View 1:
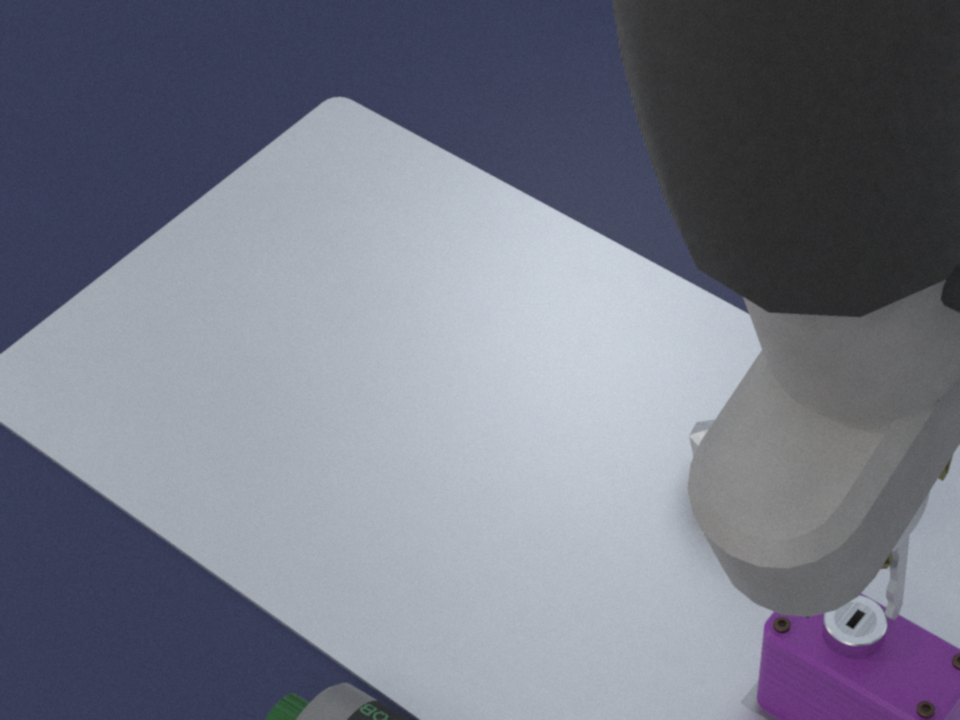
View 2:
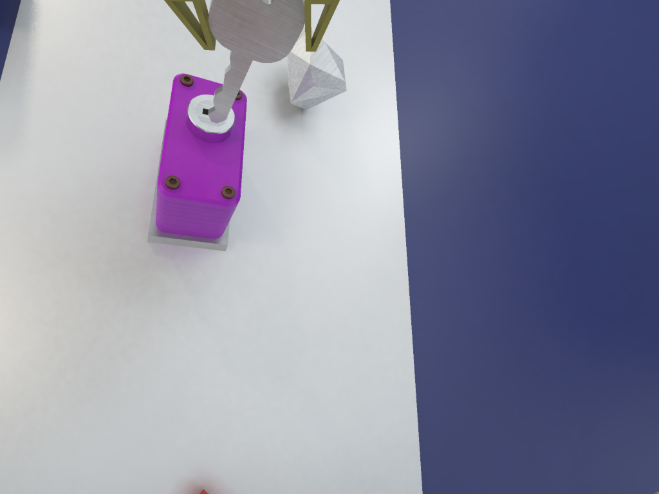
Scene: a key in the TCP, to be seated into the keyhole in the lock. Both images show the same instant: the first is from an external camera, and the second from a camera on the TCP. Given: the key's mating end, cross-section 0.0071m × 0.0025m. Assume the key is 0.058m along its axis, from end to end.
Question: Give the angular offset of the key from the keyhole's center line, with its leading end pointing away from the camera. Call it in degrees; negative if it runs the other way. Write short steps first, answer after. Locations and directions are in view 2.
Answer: If it were straight, the key would be seen about 37° from end-on
It's seen about 45° from end-on
Its tail end leans 45 - 37 = 8° away from the camera, so its leading end points towards the camera
=> -8
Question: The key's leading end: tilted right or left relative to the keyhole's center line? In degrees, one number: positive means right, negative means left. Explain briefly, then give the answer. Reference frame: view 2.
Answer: Leading end at x=214, y=120
30 mm back along its center line: x=240, y=58
If it were straight, that would be at x=228, y=62
The difference has a component of 10.5 px right
At about 3.36 px/mm, that's 10.5 / 3.36 = 3.1 mm
Its tail end leans asin(3.1 / 30) = 6° that way, so its leading end points left
=> -6
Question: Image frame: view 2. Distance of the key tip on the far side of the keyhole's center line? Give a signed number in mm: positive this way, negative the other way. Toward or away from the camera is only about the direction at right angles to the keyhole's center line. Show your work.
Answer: View 2: leading end at x=214, y=120, keyhole at x=212, y=113
View 1: leading end at x=892, y=616, keyhole at x=855, y=619
Let g be the gap along the axis, d the offset away from view 2's camera, and s the offset to the right in view 2
s ≈ 1.4 mm
In view 2 it looks -2.1 mm out along the axis: 0.62 g + 0.79 d - 0.01 s = -2.1
In view 1 it looks 10.5 mm across the axis (right is positive): -0.87 d + 0.49 s = 10.5
Solving: g = 11.0 mm, d = -11.3 mm
=> -11.3
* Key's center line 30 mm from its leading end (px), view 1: x=899, y=543
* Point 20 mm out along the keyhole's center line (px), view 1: x=862, y=580
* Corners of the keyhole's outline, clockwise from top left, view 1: x=857, y=608, x=866, y=613, x=853, y=629, x=845, y=624
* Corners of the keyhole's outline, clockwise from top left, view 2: x=202, y=108, x=221, y=112, x=220, y=118, x=202, y=113
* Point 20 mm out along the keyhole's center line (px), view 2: x=219, y=79
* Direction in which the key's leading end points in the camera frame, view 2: [-0.51, 0.41, 0.76]
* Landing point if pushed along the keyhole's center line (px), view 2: x=210, y=136
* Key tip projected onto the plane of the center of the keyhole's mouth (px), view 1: x=888, y=637
